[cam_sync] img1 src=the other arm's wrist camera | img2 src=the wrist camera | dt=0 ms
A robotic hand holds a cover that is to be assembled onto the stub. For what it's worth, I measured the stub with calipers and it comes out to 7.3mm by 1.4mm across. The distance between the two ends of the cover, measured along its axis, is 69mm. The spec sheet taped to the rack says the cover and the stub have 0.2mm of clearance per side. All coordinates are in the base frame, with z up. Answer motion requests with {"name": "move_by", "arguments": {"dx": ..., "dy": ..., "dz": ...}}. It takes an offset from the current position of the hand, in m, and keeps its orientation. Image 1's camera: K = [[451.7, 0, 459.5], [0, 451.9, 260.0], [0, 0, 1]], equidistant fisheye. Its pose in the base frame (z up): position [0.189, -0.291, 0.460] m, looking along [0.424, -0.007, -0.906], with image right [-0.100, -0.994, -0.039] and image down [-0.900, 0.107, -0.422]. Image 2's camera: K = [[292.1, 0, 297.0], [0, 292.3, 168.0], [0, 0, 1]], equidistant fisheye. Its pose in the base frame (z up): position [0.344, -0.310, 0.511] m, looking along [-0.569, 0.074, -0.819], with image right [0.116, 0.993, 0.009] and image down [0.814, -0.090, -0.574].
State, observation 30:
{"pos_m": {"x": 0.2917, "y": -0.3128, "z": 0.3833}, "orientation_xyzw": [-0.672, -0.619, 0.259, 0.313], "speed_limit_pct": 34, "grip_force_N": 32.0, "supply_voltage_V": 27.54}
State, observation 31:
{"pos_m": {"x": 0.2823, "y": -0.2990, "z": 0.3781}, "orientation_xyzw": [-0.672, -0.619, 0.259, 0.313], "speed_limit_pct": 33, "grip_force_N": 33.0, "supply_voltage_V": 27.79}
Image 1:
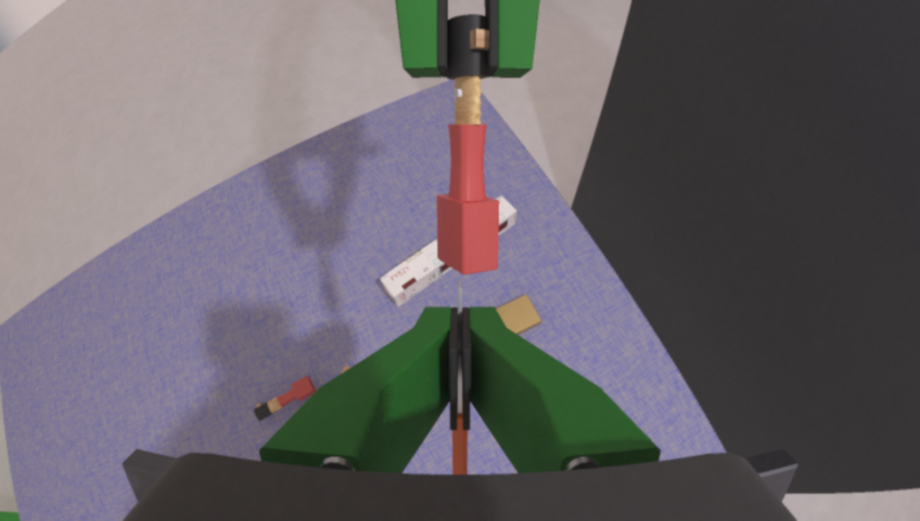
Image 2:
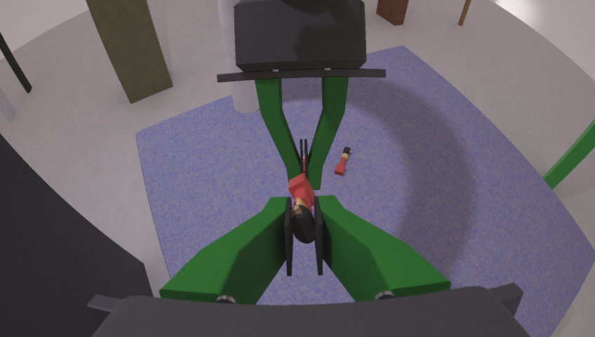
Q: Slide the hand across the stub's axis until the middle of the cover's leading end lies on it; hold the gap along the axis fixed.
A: {"name": "move_by", "arguments": {"dx": 0.0054, "dy": 0.0016, "dz": -0.0057}}
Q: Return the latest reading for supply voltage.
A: 27.79 V
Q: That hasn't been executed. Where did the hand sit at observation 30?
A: {"x": 0.2917, "y": -0.3128, "z": 0.3833}
